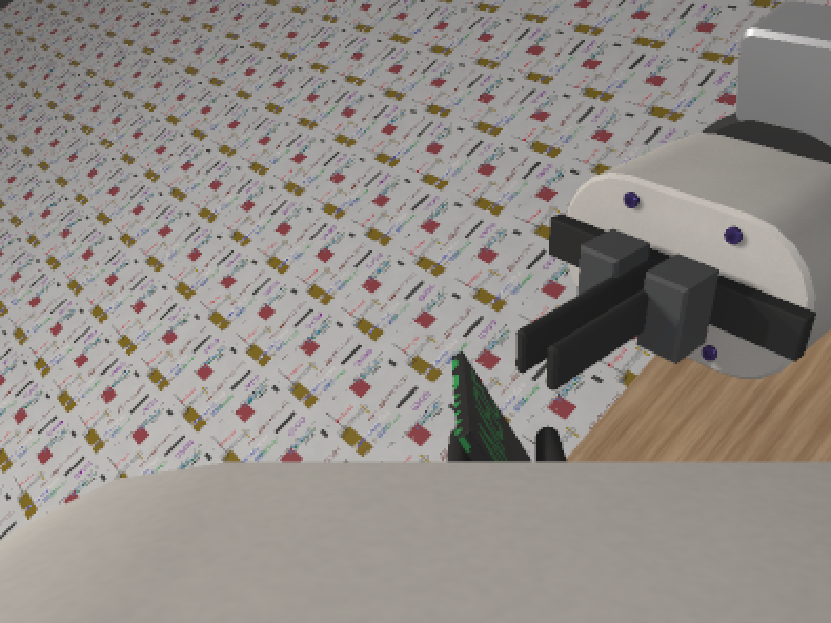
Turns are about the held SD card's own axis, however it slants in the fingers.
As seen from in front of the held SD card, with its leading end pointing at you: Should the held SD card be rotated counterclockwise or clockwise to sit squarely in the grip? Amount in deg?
counterclockwise, 30°
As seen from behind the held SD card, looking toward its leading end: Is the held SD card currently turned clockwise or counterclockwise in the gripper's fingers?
counterclockwise
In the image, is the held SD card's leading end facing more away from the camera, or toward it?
away
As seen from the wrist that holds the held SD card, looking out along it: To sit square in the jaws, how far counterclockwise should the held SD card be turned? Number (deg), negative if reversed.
-30
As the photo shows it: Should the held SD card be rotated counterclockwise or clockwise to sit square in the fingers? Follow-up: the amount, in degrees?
clockwise, 30°
